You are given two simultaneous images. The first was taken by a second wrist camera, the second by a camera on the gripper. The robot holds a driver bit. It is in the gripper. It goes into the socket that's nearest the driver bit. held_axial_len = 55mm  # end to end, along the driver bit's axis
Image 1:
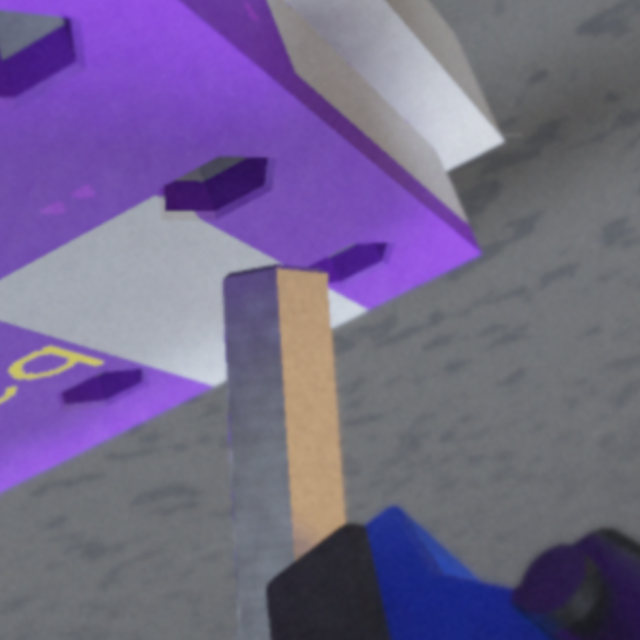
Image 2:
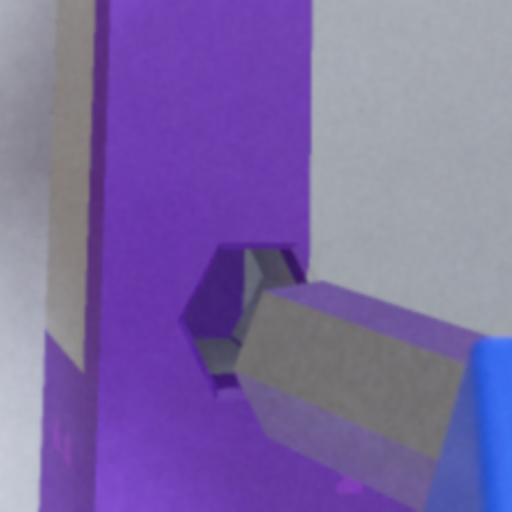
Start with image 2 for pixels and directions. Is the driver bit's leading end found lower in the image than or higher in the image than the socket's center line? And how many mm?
higher, 0.6 mm
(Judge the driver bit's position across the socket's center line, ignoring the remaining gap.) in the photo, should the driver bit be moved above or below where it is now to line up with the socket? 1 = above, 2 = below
2
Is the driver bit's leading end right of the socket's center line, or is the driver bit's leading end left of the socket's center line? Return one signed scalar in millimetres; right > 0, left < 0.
-1.8
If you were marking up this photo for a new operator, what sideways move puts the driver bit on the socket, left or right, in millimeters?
Right, 1.8 mm
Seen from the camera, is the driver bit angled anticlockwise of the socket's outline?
Yes
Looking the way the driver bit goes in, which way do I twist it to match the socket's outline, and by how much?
Clockwise, 3°
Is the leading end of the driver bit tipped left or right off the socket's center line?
left
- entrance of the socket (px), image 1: [217, 189]
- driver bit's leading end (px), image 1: [273, 276]
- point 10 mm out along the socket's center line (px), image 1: [254, 291]
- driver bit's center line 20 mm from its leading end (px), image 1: [288, 522]
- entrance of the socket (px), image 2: [258, 320]
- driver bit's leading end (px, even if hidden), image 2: [289, 354]
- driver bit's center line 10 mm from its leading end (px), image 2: [406, 402]
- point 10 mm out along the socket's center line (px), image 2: [320, 366]
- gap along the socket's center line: 9.4 mm
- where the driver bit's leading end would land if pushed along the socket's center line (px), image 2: [233, 312]
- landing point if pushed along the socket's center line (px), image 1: [238, 181]
